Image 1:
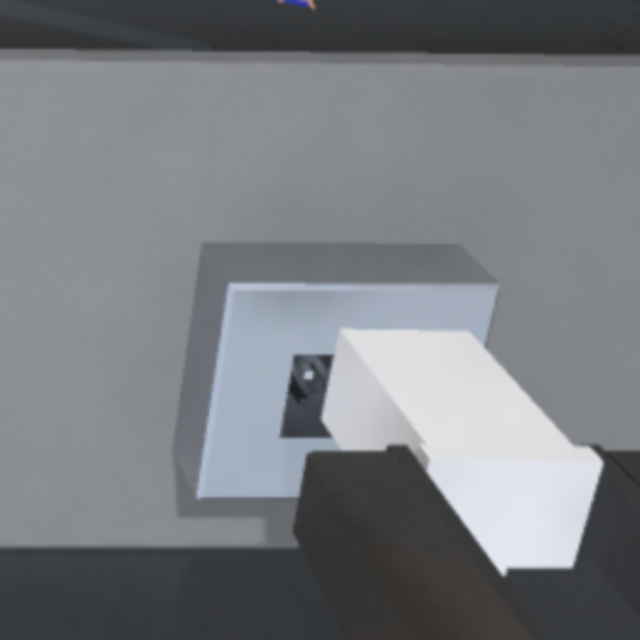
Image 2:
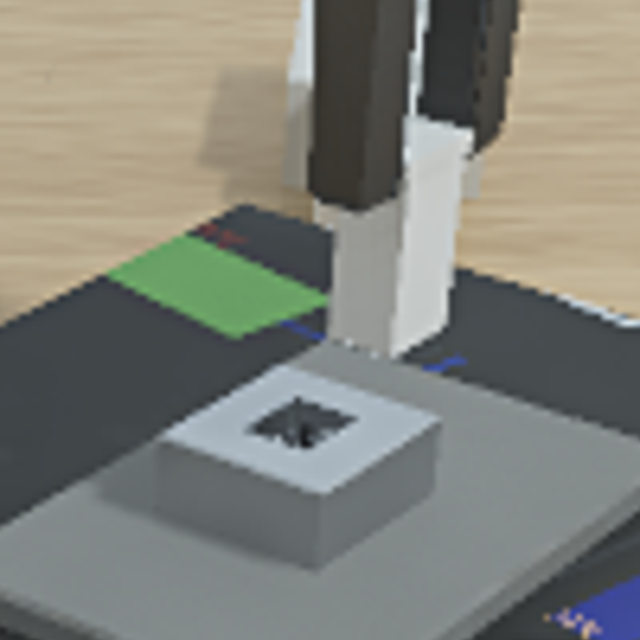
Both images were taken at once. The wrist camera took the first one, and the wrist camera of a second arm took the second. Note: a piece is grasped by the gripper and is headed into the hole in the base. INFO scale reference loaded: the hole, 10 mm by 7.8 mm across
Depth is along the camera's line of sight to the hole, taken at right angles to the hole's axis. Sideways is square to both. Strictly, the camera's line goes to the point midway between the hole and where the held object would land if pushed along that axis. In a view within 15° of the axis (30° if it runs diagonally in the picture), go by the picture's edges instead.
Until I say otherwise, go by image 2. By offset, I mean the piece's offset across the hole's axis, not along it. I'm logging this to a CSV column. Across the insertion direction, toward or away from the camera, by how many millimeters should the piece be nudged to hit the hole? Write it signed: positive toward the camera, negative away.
-2.7
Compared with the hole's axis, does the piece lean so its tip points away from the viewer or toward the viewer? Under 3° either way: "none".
none
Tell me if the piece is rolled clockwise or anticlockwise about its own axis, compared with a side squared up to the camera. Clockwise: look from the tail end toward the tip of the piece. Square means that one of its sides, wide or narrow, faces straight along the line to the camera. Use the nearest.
clockwise
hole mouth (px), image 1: (345, 397)
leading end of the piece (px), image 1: (393, 373)
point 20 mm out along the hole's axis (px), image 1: (433, 521)
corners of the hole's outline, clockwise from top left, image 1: (293, 354), (413, 355), (396, 438), (279, 438)
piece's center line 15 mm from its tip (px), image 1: (469, 472)
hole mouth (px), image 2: (301, 424)
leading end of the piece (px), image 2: (386, 334)
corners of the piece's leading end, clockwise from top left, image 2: (327, 339), (381, 309), (444, 329), (390, 360)
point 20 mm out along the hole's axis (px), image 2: (315, 242)
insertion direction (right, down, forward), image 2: [0.00, 0.84, 0.54]
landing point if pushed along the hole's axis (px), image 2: (375, 441)
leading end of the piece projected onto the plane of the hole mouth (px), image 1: (342, 308)
